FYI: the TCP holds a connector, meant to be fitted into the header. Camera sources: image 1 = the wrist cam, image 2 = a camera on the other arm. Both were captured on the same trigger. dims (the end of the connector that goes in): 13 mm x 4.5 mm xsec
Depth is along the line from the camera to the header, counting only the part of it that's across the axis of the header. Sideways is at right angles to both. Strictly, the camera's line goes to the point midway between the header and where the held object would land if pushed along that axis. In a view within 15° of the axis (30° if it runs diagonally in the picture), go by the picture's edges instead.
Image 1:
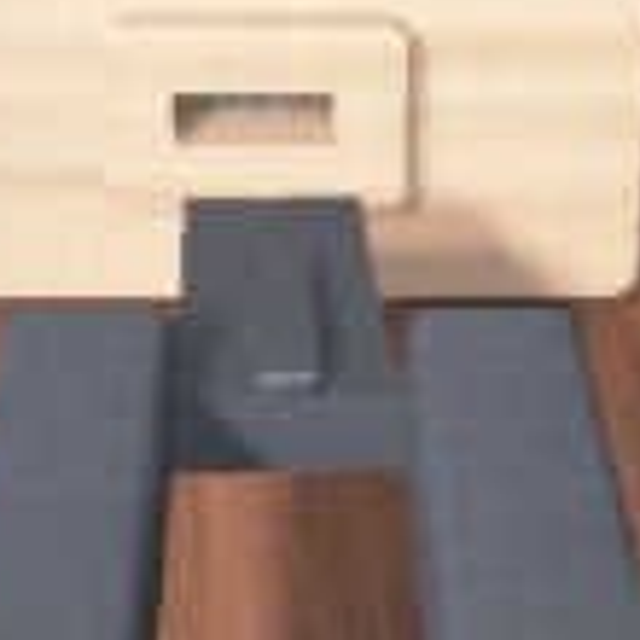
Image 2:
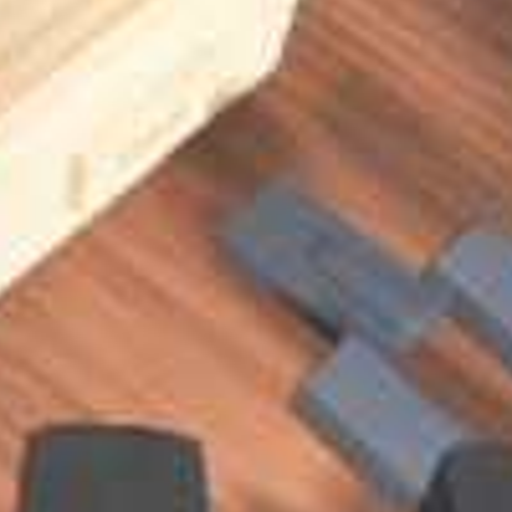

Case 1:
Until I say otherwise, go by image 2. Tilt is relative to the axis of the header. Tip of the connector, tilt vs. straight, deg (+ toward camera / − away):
-3°

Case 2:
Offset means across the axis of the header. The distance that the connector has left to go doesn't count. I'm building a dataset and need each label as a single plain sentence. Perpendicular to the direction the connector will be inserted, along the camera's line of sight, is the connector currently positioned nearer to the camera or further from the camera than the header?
It is positioned further from the camera.

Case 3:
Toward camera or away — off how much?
0.8 mm away from the camera.

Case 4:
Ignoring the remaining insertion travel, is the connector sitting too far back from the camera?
Yes.

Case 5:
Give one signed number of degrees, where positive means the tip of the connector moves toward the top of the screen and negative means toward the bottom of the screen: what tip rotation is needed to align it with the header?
4

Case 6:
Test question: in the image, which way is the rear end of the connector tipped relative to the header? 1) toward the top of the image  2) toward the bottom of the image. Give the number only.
1

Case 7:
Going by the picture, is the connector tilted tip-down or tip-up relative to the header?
tip-down

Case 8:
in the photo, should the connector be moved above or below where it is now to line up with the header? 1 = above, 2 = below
2

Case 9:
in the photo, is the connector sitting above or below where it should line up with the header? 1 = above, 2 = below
1
